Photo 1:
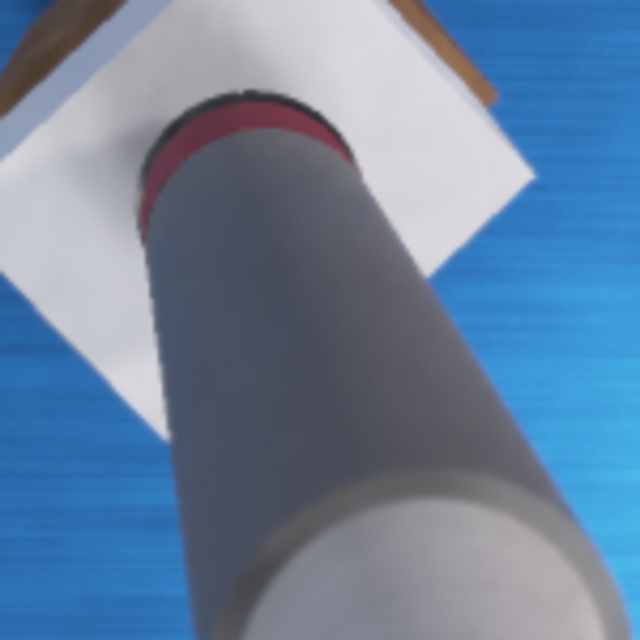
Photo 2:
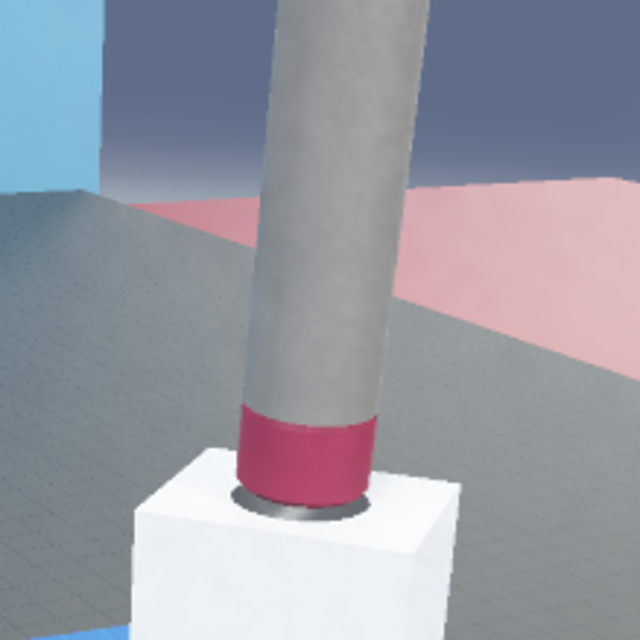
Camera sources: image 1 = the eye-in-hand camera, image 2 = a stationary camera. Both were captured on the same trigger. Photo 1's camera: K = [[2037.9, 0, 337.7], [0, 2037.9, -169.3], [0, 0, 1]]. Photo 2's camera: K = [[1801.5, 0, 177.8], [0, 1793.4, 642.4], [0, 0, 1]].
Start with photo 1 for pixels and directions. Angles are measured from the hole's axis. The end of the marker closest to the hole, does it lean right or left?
It leans left.
